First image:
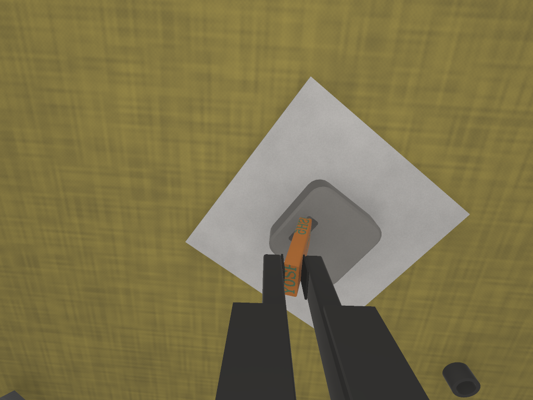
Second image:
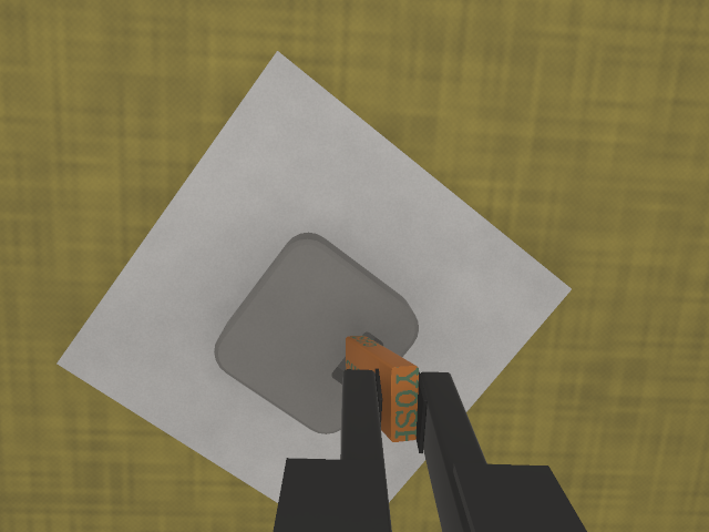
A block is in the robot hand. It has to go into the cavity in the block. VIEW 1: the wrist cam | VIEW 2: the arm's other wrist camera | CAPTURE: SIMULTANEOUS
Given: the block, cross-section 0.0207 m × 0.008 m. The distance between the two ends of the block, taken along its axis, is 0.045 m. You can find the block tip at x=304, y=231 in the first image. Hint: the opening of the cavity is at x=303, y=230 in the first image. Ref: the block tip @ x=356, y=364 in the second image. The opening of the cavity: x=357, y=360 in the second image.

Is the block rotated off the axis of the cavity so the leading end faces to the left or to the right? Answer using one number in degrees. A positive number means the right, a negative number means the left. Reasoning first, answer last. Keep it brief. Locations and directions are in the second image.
Leading end at x=356, y=364
30 mm back along its center line: x=385, y=388
If it were straight, that would be at x=362, y=403
The difference has a component of 24.7 px to the right
At about 3.34 px/mm, that's 24.7 / 3.34 = 7.4 mm
Its tail end leans asin(7.4 / 30) = 14° that way, so its leading end points to the left
Answer: -14

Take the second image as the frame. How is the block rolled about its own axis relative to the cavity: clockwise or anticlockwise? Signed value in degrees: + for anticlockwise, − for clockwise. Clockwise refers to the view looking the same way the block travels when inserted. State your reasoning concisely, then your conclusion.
Across its leading end, its midline runs from x=355, y=393 to x=356, y=335
Matched to the cavity, that would run from x=339, y=389 to x=372, y=340
So it's rolled about 36° anticlockwise
Answer: 36

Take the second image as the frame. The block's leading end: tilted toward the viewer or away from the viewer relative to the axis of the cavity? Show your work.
Leading end at x=356, y=364
30 mm back along its center line: x=385, y=388
If it were straight, that would be at x=362, y=403
The difference has a component of 9.4 px toward the viewer
At about 3.09 px/mm, that's 9.4 / 3.09 = 3.0 mm
Its tail end leans asin(3.0 / 30) = 6° that way, so its leading end points away from the viewer
Answer: away
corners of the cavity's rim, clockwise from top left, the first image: x=308, y=215, x=319, y=223, x=297, y=245, x=287, y=238
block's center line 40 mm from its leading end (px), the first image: x=292, y=273
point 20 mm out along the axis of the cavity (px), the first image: x=305, y=245
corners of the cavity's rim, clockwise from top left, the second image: x=366, y=330, x=385, y=344, x=348, y=389, x=329, y=375
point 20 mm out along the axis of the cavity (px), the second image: x=361, y=383
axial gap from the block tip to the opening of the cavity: 2.4 mm
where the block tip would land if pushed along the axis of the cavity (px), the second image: x=355, y=362
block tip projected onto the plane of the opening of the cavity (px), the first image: x=304, y=229
